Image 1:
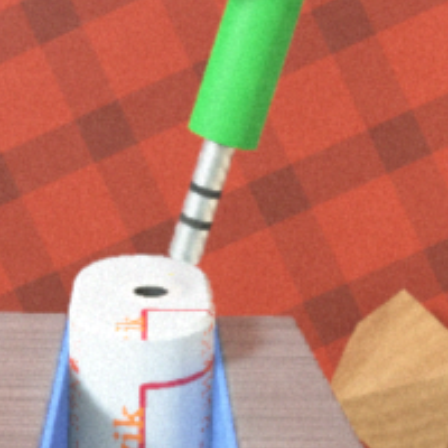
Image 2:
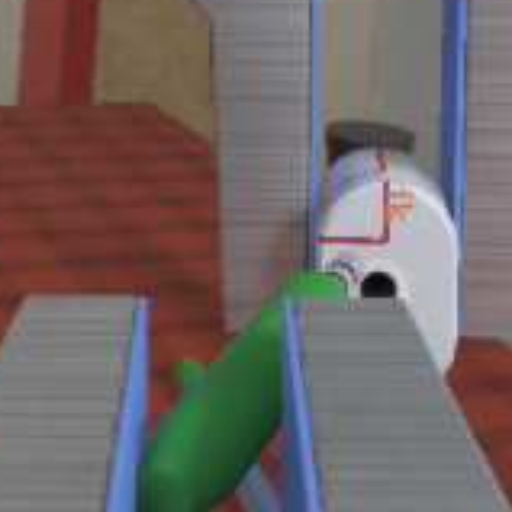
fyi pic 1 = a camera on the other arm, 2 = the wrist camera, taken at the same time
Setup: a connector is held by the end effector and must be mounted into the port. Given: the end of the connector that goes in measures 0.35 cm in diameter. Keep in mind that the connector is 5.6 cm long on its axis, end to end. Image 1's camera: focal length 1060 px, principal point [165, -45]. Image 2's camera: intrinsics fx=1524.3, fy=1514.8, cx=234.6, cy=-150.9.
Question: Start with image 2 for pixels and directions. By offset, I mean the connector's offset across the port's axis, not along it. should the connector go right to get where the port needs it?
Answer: yes
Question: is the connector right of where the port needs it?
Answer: no
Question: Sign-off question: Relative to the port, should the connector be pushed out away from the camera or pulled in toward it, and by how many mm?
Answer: Out away from the camera, 4.6 mm
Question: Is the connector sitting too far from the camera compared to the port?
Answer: No
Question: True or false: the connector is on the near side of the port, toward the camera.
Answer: True
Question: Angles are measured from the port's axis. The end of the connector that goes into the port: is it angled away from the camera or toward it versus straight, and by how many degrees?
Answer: Away from the camera, 3°
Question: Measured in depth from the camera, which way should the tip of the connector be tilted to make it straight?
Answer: Toward the camera
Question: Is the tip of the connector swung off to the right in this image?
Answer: Yes.
